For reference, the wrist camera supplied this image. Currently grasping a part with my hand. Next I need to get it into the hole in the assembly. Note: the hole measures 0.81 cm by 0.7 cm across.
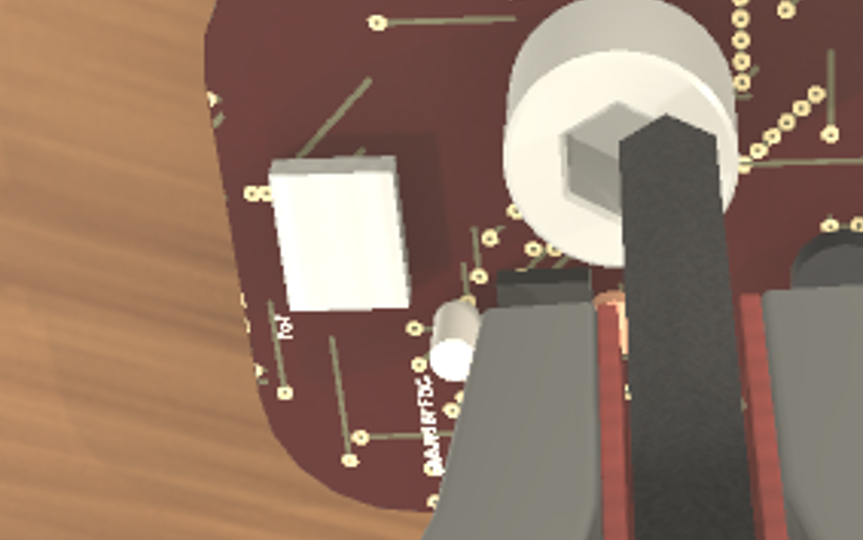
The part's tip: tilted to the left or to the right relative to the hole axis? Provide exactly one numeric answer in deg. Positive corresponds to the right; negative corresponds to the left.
-1
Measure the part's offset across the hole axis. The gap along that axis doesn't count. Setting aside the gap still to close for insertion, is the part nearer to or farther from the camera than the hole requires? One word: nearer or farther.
nearer
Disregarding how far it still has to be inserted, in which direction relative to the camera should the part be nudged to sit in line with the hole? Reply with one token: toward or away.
away
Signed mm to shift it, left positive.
3.1 mm
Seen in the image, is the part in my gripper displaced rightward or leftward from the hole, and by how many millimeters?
Rightward, 3.1 mm
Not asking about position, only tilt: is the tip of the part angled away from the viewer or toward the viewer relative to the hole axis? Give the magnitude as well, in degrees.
toward, 5 degrees
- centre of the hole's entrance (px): (621, 165)
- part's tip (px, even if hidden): (668, 159)
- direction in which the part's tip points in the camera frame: [-0.07, -0.69, 0.72]
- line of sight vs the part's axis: 31 degrees
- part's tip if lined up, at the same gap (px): (621, 174)
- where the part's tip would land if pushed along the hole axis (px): (668, 150)
